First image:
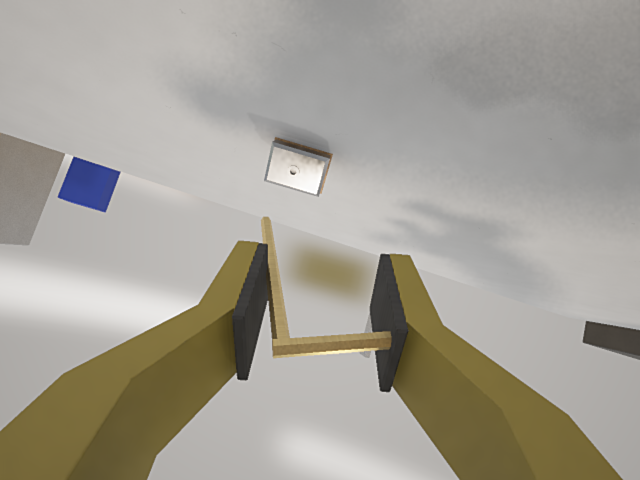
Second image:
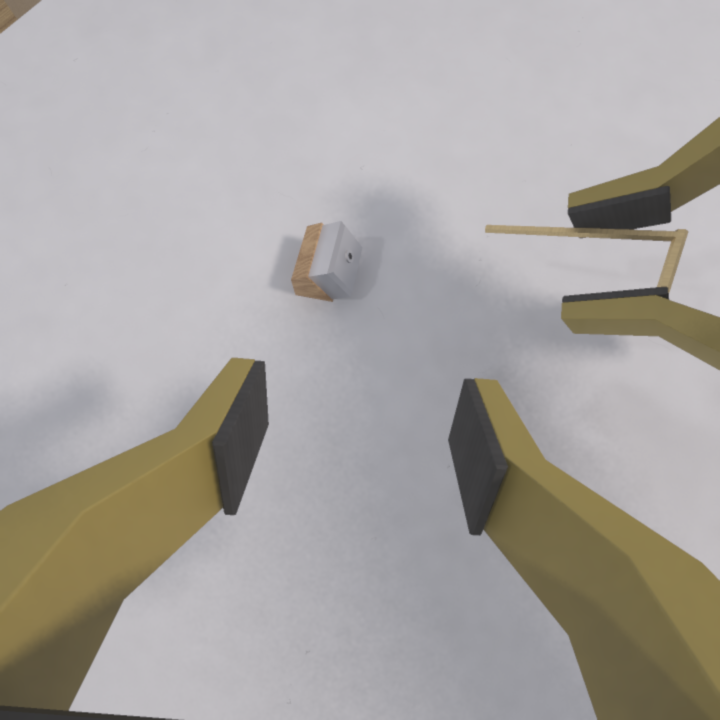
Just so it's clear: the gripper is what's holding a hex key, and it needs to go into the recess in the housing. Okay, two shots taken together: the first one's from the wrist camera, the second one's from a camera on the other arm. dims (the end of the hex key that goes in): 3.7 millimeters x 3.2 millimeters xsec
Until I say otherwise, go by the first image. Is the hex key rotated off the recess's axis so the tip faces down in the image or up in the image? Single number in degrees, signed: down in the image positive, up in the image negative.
-4
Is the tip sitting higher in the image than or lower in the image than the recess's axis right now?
lower
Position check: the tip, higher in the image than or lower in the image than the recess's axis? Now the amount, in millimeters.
3 mm lower
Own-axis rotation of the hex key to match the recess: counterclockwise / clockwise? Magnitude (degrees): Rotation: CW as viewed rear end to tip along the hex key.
Unclear from this view: probably between 22° clockwise and 13° counterclockwise. A closer look or another angle would help.
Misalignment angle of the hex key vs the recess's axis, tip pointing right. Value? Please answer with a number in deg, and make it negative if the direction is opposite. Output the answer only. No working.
-15
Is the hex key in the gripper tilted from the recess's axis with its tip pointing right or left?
left
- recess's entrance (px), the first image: (293, 171)
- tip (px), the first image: (265, 220)
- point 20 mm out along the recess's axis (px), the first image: (287, 179)
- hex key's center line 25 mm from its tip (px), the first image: (269, 252)
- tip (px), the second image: (486, 228)
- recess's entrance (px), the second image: (350, 256)
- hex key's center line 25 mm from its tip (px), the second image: (548, 231)
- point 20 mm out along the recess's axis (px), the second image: (383, 250)
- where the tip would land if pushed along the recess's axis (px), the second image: (346, 254)
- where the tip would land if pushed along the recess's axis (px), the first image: (294, 178)
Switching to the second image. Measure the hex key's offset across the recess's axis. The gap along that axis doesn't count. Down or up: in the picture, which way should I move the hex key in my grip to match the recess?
down
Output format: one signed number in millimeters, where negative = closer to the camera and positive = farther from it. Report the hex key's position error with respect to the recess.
-3
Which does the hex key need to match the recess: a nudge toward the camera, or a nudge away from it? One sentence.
It needs a nudge away from the camera.
